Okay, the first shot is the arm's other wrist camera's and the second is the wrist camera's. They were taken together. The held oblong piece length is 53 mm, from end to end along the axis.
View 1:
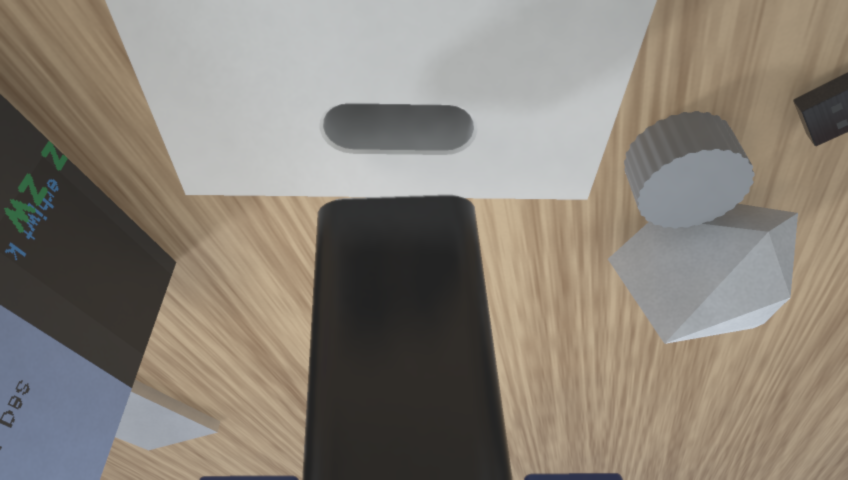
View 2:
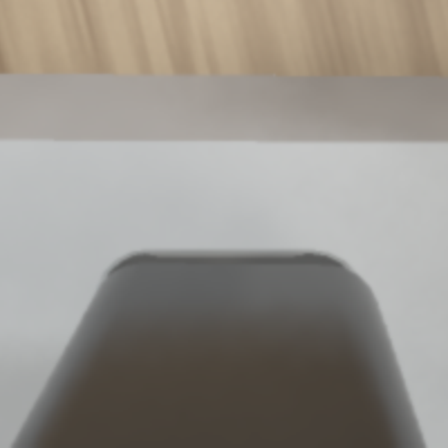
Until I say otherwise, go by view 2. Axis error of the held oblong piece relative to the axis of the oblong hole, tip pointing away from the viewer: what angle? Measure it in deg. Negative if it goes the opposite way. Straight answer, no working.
7

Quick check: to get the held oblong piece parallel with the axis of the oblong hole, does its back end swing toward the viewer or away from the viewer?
Away

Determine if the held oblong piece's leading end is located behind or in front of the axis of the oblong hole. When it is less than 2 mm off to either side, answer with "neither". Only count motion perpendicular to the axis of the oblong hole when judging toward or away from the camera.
In front

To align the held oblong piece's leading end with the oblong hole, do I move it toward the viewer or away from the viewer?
Away

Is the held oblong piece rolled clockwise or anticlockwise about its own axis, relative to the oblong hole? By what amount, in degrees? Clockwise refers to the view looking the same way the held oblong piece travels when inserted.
1° anticlockwise

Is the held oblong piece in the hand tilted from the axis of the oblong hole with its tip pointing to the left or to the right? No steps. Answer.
Right
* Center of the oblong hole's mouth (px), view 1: (398, 129)
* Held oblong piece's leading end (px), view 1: (396, 209)
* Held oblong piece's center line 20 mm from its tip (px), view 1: (401, 338)
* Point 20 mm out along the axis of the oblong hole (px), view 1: (395, 227)
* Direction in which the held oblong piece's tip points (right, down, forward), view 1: [-0.06, -0.83, 0.56]
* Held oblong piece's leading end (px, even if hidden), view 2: (235, 314)
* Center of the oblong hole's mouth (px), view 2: (230, 303)
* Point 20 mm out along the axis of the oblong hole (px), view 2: (236, 405)
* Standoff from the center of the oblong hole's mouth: 13.0 mm
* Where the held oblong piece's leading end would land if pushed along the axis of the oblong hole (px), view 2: (231, 258)
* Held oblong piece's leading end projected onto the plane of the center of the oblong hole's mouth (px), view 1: (398, 150)

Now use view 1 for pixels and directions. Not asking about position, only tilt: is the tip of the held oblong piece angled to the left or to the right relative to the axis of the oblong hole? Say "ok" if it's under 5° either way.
ok

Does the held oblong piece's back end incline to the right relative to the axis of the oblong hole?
Yes
